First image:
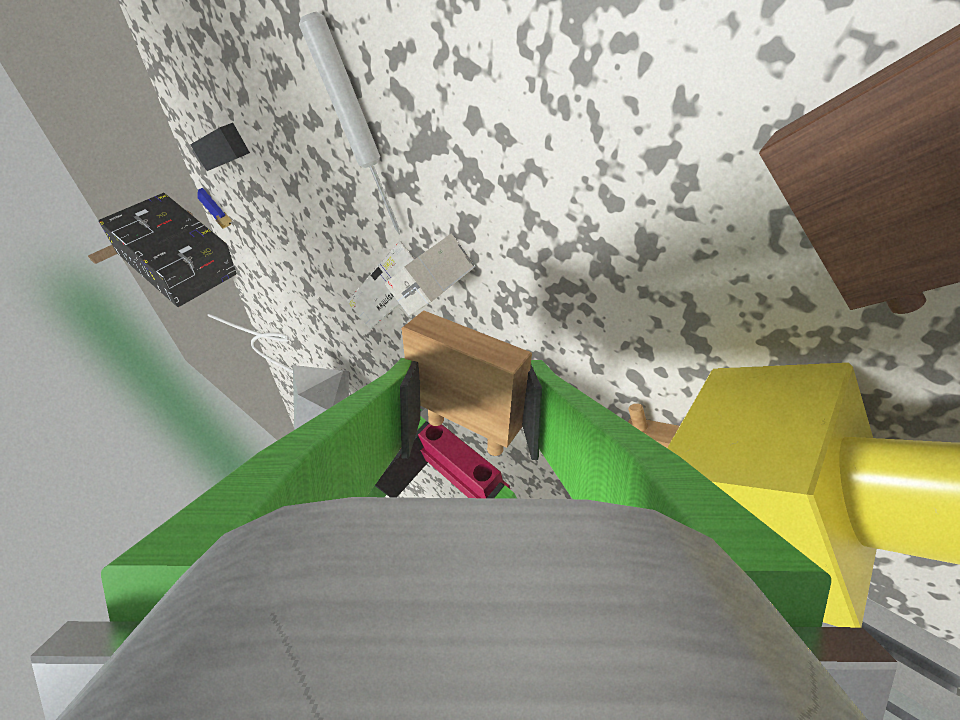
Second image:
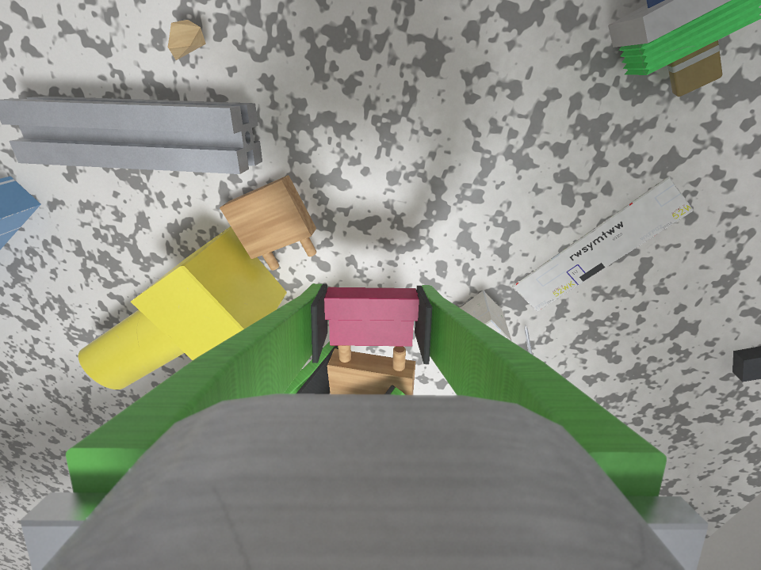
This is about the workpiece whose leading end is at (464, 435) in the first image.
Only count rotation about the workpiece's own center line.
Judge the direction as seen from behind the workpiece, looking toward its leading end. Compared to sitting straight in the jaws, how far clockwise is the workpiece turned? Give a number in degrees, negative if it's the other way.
+31.8
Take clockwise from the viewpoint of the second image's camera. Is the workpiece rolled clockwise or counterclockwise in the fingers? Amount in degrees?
31.8 degrees counterclockwise
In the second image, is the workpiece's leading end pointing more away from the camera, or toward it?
Toward
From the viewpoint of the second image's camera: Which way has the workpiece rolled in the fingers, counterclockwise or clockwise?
Counterclockwise
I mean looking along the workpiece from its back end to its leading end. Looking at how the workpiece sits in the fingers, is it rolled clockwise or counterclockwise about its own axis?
Clockwise
